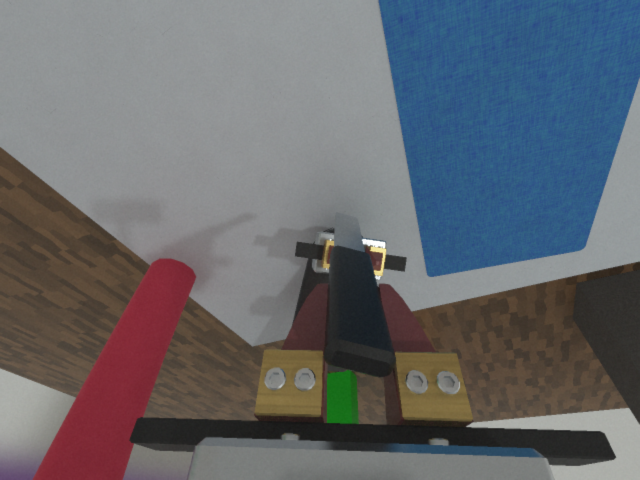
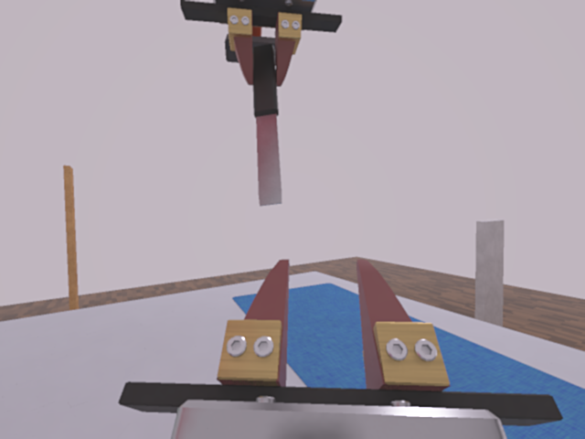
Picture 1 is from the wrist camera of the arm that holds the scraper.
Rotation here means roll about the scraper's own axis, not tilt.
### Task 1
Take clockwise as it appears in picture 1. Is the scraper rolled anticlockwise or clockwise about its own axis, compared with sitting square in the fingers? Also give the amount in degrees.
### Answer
16° clockwise
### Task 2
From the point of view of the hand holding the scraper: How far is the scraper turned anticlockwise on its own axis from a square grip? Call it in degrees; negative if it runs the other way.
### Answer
-16
